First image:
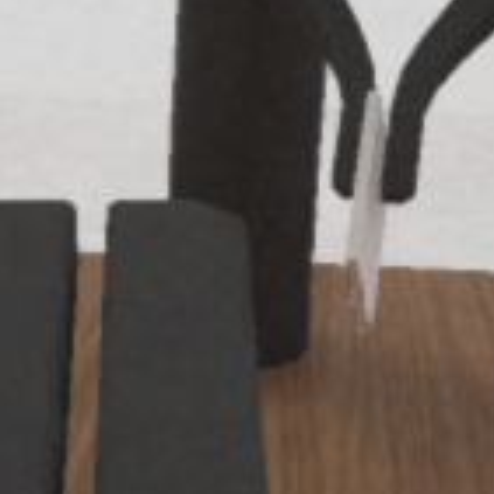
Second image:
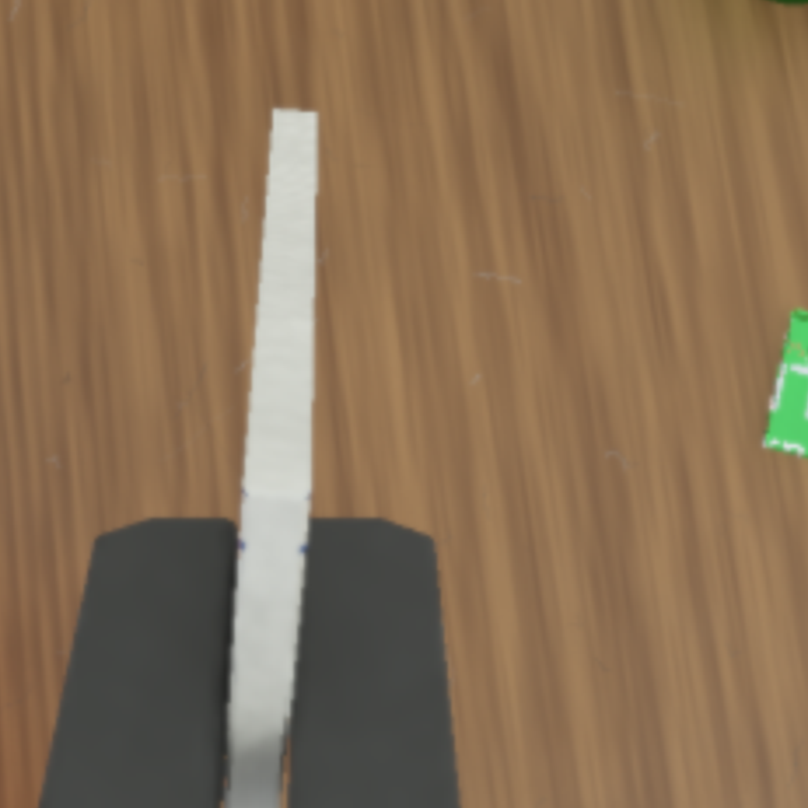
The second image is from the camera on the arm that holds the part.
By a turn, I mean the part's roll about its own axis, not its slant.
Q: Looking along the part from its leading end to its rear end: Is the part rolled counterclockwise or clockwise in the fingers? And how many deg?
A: counterclockwise, 4.7 deg

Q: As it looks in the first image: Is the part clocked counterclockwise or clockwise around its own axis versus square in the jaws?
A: counterclockwise
